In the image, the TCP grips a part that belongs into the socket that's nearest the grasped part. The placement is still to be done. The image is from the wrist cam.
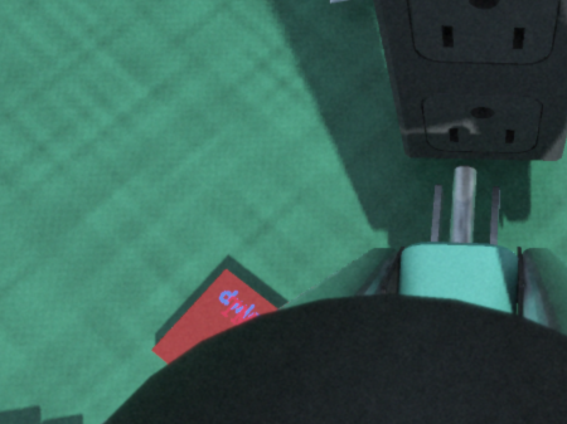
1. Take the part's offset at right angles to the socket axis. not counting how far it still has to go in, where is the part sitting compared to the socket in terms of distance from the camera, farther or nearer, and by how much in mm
farther, 2.5 mm

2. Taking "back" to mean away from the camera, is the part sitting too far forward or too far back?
too far back

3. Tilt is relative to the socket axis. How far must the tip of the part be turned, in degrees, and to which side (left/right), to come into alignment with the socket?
2 degrees, left

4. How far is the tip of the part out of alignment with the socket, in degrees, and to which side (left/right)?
2 degrees, right

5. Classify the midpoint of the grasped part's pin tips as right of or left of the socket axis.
Left

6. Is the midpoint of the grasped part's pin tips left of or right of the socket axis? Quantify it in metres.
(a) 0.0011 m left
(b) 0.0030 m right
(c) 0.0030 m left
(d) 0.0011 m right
c

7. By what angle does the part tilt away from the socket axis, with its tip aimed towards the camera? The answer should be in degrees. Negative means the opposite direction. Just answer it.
-1

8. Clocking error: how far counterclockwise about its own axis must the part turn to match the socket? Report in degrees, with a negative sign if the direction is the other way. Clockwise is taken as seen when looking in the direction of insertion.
-2
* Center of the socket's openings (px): (482, 125)
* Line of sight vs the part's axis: 65 deg
